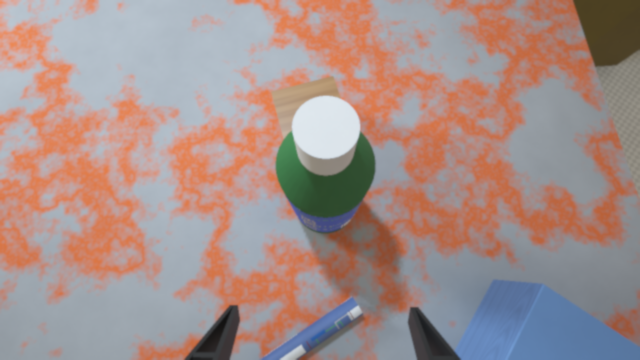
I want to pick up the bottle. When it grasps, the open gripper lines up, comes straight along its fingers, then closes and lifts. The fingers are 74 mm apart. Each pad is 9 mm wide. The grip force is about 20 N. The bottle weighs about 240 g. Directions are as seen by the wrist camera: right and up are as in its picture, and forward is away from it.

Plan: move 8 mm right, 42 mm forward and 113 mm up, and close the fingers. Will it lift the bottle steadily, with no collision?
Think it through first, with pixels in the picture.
Open fingertips: (272, 83) and (402, 83)
Their height above the table: 126 mm
Way in: clear.
The fingers overlap it by 55 mm from their tips.
Width at the pads: 27 mm
Once gripped, the pads press on it head-on.
Weight: about 240 g
Center of mass: (325, 184)
The pads can hold that.
Answer: Yes

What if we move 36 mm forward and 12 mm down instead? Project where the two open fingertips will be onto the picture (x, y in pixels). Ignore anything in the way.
(255, 307) and (390, 309)

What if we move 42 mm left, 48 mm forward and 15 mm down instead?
(189, 302) and (314, 304)

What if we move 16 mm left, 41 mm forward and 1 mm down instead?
(229, 283) and (359, 284)

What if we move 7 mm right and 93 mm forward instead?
(280, 259) and (381, 260)

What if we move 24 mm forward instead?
(251, 293) and (395, 294)

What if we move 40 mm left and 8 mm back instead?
(138, 320) and (317, 322)

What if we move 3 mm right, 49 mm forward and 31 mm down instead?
(265, 330) and (390, 332)
